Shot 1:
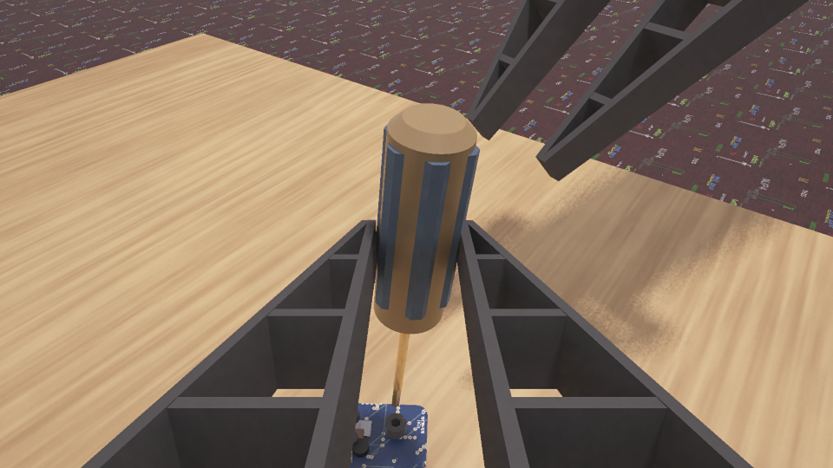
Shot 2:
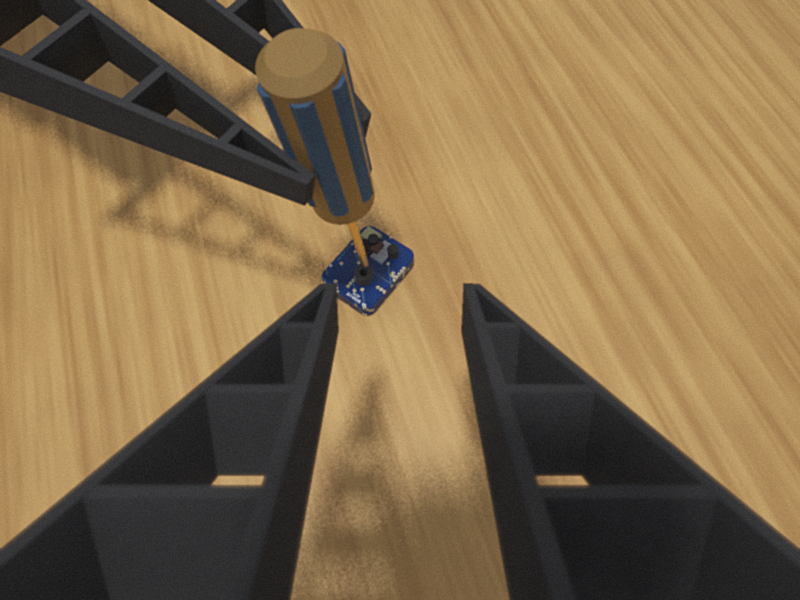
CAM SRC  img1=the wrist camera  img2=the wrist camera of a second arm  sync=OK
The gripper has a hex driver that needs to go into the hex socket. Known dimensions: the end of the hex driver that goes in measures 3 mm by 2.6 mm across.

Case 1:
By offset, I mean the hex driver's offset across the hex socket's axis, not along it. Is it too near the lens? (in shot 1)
No
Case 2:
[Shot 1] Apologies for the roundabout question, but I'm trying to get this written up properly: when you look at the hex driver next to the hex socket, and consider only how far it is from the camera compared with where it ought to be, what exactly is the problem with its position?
It's too far from the camera
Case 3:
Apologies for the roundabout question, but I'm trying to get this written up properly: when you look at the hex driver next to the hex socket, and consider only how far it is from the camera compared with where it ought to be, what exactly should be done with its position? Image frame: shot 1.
Move it closer to the camera
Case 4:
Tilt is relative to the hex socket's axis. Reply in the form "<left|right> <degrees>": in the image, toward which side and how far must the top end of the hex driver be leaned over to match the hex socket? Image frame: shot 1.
left 6
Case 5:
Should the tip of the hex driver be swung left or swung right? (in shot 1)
It should be swung right.
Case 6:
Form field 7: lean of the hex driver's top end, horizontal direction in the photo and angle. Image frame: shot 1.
Right, 6°
